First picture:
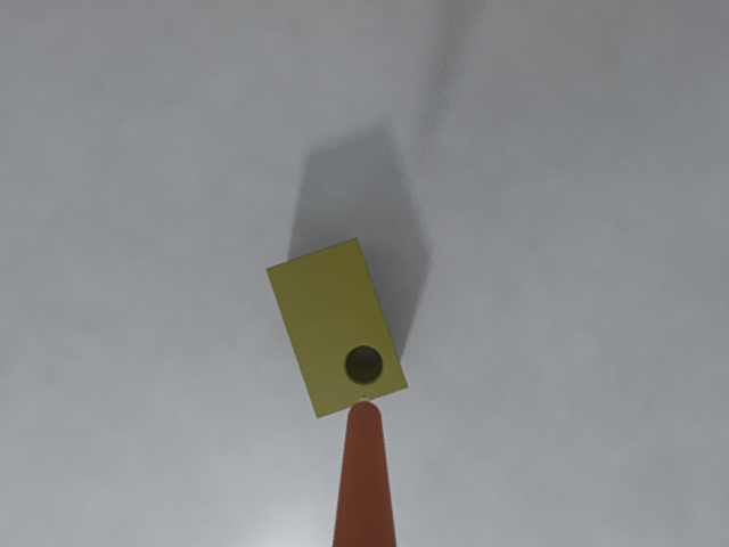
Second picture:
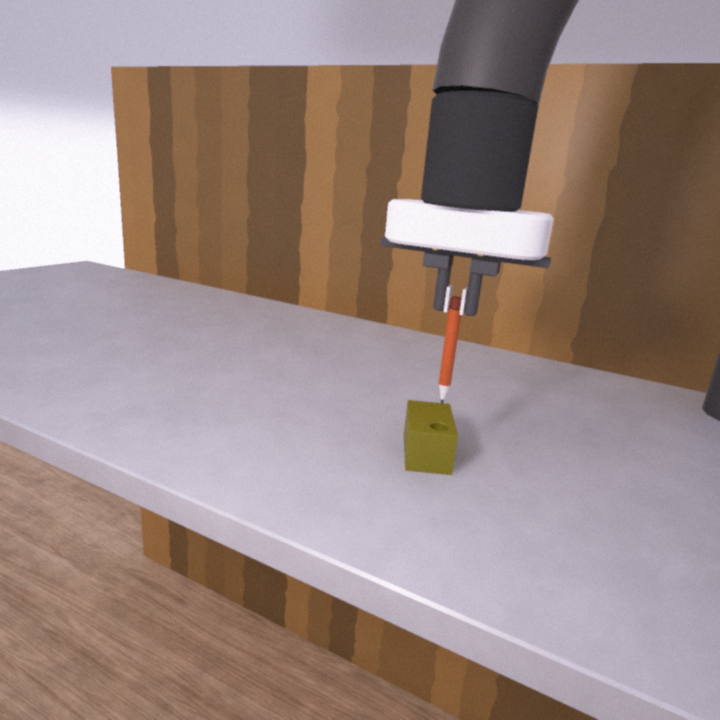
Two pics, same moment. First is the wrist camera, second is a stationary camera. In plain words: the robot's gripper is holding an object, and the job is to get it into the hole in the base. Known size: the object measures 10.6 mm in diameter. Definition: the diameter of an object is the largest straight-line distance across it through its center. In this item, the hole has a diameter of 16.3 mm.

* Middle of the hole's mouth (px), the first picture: x=364, y=364
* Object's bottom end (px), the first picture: x=364, y=396
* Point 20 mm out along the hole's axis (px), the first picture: x=363, y=378
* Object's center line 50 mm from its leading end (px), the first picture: x=364, y=476
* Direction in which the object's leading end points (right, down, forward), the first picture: [0.00, 0.00, 1.00]
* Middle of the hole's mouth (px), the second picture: x=439, y=426
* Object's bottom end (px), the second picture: x=441, y=403
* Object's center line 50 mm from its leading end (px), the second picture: x=449, y=348
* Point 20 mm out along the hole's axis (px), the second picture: x=442, y=405
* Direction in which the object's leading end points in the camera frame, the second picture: [-0.08, 0.94, 0.33]
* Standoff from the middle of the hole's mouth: 24 mm
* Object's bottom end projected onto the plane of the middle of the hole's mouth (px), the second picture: x=438, y=428
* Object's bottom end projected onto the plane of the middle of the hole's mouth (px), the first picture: x=364, y=377
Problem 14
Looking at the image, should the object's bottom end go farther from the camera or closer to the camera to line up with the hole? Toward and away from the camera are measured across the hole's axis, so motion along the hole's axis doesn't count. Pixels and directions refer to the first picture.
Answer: Closer
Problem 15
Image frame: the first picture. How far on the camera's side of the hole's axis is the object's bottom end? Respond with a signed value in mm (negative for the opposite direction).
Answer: -6
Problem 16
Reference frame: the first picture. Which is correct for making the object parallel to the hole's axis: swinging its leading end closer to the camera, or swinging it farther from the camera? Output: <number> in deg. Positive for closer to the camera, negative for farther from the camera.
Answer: 0
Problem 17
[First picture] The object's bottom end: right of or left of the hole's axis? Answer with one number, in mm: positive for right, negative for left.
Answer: 0
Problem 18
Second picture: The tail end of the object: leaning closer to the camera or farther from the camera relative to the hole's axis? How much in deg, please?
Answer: 0 degrees
